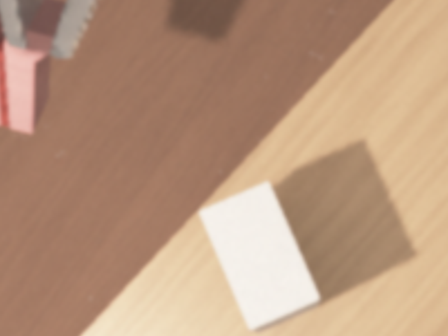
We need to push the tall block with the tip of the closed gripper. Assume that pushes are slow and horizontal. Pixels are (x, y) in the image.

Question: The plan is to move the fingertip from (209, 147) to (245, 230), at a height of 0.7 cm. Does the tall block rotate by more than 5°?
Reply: No.
